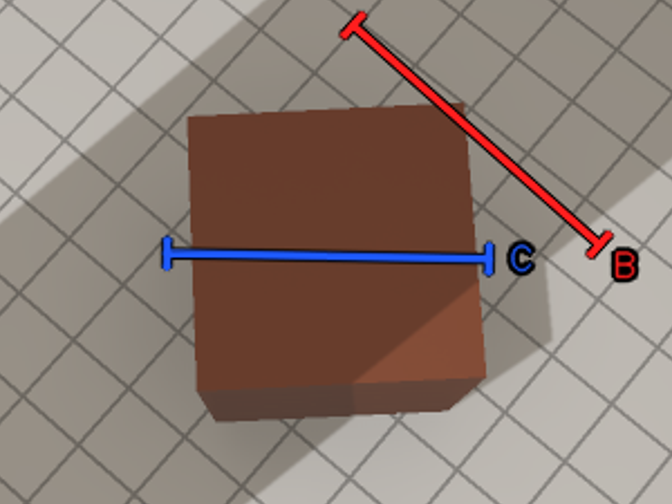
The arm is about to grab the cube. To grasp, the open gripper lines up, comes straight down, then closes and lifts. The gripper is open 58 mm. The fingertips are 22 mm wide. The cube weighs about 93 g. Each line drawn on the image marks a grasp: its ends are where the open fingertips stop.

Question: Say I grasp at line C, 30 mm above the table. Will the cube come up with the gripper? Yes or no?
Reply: Yes
